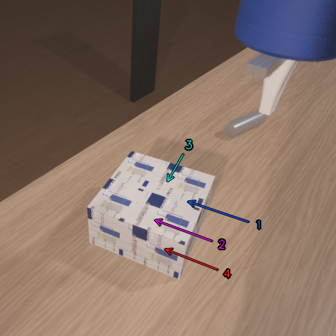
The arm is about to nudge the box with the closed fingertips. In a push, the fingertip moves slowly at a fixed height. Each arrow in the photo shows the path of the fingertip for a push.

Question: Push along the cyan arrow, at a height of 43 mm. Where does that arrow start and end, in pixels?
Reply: From (183, 154) to (167, 180)

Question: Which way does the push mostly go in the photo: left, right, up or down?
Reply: down

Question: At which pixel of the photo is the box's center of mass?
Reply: (153, 209)

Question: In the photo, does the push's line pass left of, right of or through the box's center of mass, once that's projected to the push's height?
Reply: Through it

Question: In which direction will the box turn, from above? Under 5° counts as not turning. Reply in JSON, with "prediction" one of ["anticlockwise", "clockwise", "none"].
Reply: {"prediction": "none"}
